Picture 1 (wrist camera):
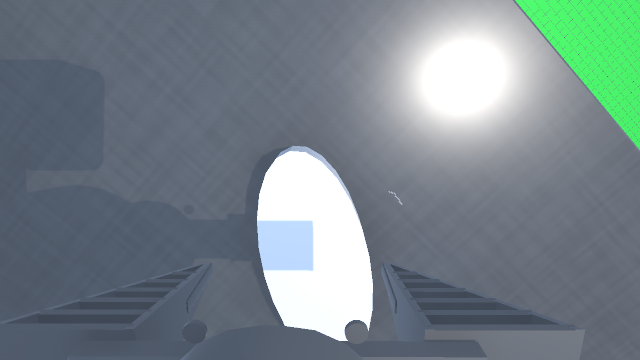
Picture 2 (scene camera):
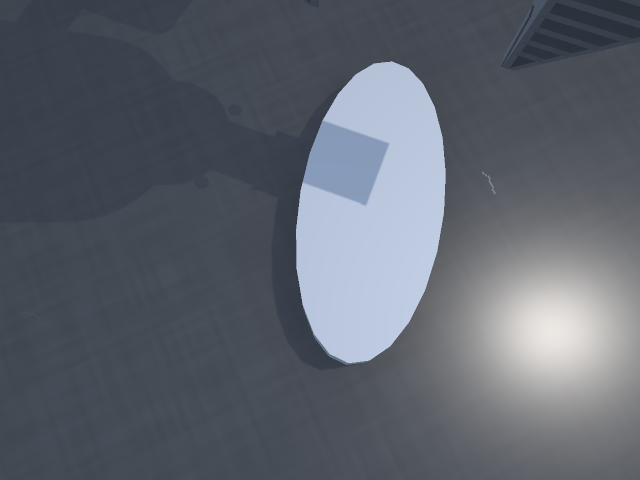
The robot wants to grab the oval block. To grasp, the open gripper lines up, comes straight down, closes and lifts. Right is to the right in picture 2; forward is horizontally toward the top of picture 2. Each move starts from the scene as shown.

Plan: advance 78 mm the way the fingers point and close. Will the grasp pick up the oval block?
Yes

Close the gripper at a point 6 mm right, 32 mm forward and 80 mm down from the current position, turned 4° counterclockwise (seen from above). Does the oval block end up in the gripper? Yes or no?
No

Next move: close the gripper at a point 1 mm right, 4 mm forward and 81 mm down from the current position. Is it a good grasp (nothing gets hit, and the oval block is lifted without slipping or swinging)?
Yes.
